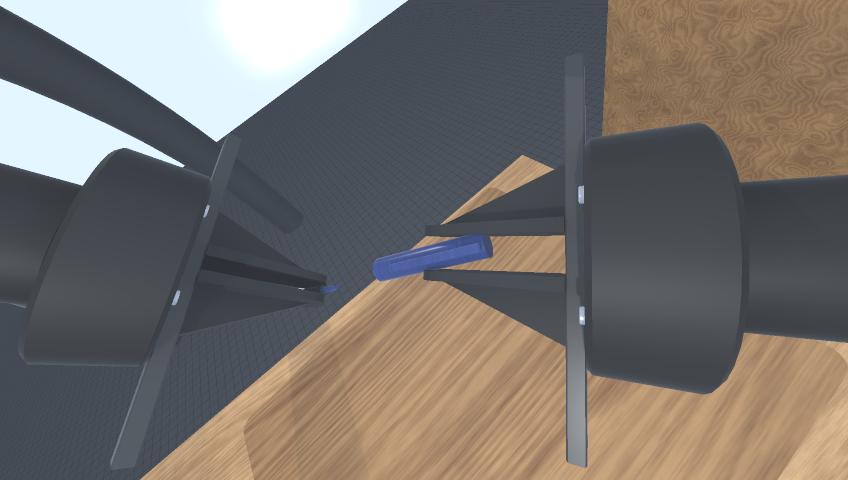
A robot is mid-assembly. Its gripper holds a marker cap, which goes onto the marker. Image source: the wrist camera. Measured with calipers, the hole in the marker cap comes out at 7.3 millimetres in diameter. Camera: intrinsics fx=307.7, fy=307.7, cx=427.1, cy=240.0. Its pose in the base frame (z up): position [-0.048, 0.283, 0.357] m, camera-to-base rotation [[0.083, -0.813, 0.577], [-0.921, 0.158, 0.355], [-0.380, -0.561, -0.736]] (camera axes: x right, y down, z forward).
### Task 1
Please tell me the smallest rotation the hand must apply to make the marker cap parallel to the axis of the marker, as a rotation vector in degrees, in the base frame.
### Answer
[0, 0, 0]

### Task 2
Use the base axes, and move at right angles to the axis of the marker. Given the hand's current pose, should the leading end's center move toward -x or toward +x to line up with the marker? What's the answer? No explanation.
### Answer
-x

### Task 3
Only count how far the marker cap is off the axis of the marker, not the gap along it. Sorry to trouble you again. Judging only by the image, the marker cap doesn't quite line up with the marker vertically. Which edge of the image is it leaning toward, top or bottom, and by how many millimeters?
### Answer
Top, 3.4 mm

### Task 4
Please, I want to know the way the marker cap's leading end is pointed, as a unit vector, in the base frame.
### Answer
[0.00, 0.99, -0.14]

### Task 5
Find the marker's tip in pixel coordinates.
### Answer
(337, 287)

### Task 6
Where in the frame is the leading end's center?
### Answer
(379, 270)

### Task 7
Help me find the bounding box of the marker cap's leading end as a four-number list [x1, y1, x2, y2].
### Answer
[372, 258, 387, 281]

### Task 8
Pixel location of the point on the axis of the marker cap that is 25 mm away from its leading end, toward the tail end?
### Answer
(426, 258)

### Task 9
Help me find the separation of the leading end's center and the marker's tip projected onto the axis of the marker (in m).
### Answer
0.0275

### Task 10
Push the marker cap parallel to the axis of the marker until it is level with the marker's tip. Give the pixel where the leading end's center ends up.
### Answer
(336, 280)

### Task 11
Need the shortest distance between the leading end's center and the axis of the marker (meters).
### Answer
0.0034
